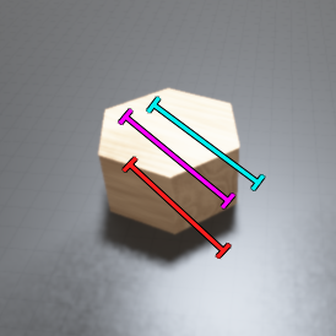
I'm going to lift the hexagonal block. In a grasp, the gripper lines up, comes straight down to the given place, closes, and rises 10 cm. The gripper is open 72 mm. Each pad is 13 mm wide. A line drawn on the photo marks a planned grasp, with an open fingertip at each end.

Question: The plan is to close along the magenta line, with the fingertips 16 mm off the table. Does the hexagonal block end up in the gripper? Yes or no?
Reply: Yes
